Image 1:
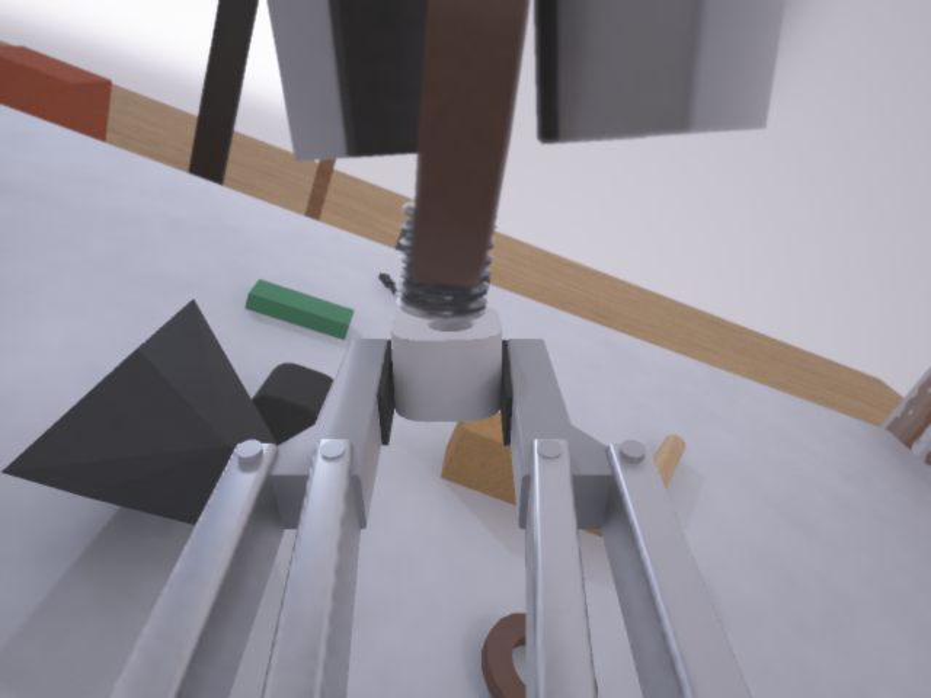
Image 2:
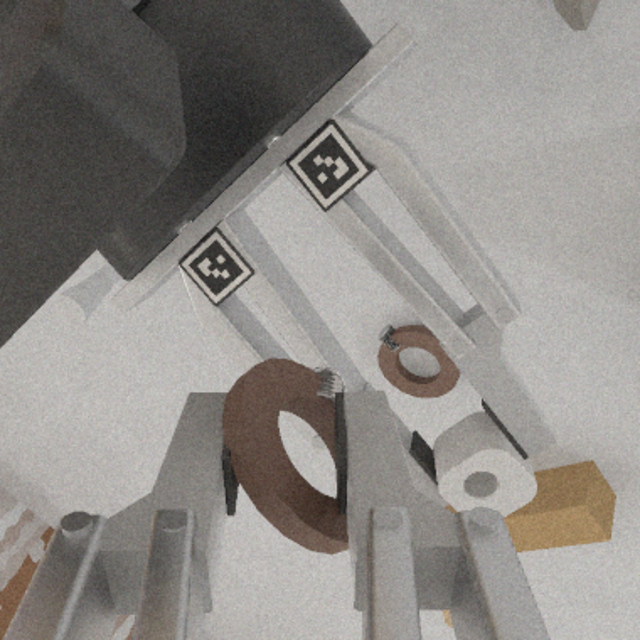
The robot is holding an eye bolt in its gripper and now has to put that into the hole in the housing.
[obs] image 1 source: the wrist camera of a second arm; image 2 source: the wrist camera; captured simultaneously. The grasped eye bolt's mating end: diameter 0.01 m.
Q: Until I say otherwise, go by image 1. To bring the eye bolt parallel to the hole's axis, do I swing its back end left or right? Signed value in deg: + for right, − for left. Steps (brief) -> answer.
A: Tip at [441, 308]
20 mm back along its center line: [460, 108]
If it were straight, that would be at [436, 107]
The difference has a component of 24.5 px right
At about 10.49 px/mm, that's 24.5 / 10.49 = 2.3 mm
Its back end leans asin(2.3 / 20) = 7° that way, so its tip points left
Final answer: -7

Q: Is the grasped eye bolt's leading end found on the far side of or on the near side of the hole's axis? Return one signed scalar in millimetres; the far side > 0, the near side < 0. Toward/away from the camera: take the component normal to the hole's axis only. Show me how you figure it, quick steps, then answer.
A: Image 1: tip at [441, 308], hole at [450, 323]
Image 2: tip at [324, 382], hole at [481, 485]
Let g be the gap along the axis, d the offset away from image 1's camera, and s the offset to the right in image 1
s ≈ -1.4 mm
In image 1 it looks 1.6 mm out along the axis: 0.95 g + 0.33 d = 1.6
In image 2 it looks -30.3 mm across the axis (right is positive): 0.46 d - 0.89 s = -30.3
Solving: g = 25.5 mm, d = -68.6 mm
Final answer: -68.6

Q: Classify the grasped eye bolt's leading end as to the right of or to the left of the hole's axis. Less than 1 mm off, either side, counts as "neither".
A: Left
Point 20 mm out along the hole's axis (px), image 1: [449, 237]
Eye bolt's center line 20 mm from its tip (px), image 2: [312, 438]
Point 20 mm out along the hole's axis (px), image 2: [491, 531]
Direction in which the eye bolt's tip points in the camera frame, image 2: [0.13, -0.62, 0.78]
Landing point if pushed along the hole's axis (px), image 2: [329, 333]
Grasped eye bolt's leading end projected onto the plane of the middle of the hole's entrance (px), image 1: [445, 505]

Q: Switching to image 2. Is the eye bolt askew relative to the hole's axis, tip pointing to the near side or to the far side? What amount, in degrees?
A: Near side, 5 degrees

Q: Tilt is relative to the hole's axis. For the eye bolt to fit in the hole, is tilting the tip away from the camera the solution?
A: Yes
